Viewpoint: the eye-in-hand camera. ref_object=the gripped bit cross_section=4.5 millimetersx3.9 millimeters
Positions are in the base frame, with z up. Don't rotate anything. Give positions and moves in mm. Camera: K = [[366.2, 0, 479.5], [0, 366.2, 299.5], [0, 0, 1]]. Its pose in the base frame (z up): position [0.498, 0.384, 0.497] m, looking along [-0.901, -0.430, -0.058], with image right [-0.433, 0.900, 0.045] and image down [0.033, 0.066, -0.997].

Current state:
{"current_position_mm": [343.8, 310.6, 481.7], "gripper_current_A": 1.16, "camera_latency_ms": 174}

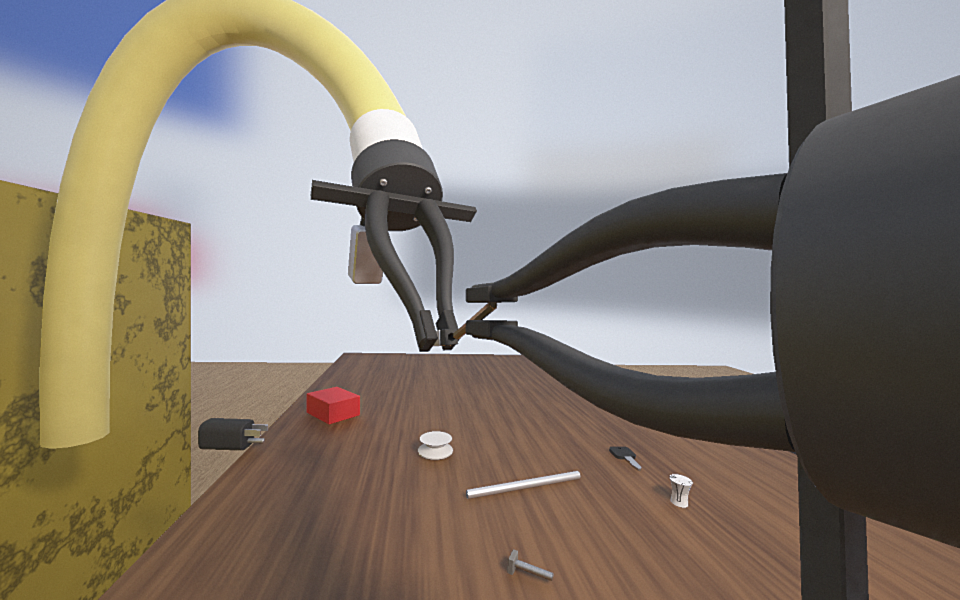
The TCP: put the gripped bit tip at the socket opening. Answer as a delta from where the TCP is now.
[-6.1, -6.5, -2.0]
